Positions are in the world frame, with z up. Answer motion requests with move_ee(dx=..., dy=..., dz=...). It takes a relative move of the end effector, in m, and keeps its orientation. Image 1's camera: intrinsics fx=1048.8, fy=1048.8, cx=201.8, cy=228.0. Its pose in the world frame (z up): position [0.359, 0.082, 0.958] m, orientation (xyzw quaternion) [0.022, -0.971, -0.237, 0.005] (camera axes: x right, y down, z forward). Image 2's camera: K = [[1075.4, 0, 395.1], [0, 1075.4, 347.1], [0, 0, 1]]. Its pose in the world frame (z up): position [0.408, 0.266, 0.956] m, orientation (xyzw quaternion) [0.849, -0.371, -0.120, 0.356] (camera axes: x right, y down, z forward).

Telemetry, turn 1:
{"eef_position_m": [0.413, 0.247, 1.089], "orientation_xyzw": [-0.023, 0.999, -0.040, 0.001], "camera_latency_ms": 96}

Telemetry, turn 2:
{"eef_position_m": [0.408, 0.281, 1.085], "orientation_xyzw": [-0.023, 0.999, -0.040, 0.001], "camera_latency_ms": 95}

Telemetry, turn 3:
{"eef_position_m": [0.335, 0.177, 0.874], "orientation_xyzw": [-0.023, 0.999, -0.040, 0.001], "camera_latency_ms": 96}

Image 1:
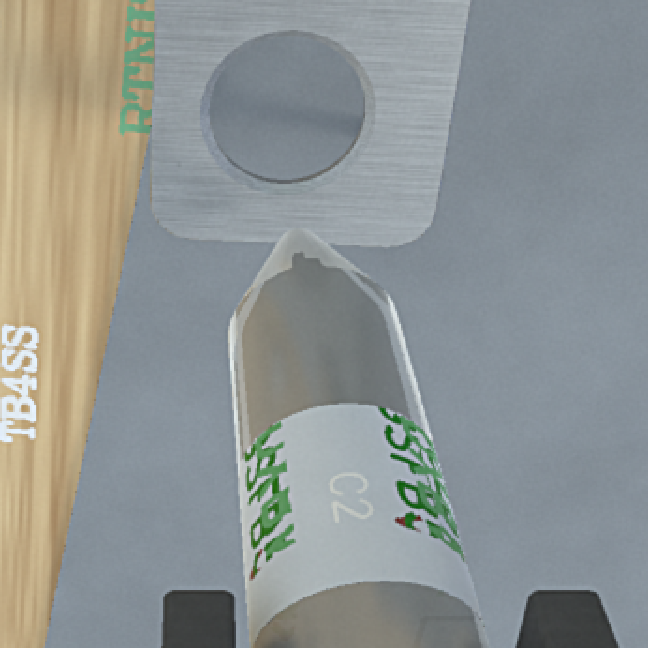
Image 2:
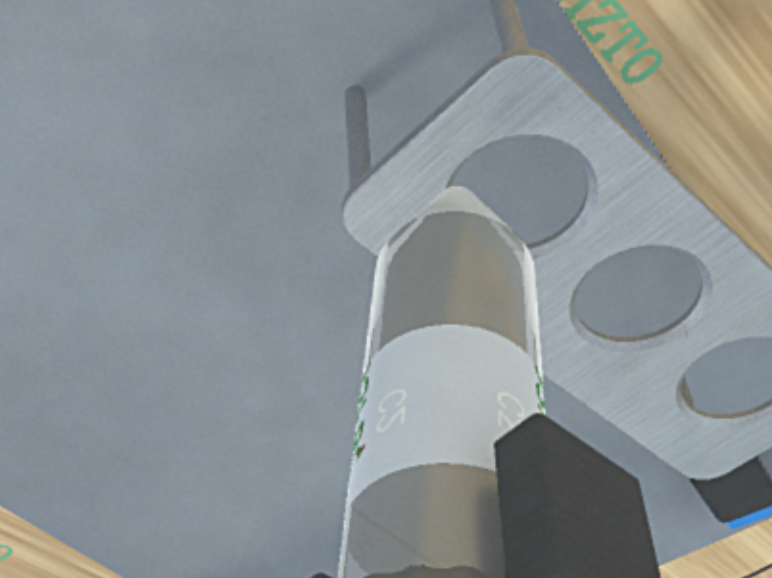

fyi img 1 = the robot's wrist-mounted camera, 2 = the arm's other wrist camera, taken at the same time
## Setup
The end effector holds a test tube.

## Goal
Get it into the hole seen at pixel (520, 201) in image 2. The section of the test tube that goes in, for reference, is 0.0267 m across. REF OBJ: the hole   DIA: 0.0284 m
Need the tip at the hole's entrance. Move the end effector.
move_ee(dx=0.002, dy=-0.018, dz=-0.014)
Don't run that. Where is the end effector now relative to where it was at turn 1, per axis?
[-0.078, -0.070, -0.215]
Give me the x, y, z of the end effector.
[0.335, 0.177, 0.874]
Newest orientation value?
[-0.023, 0.999, -0.040, 0.001]
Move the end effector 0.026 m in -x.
move_ee(dx=-0.026, dy=0.000, dz=0.000)
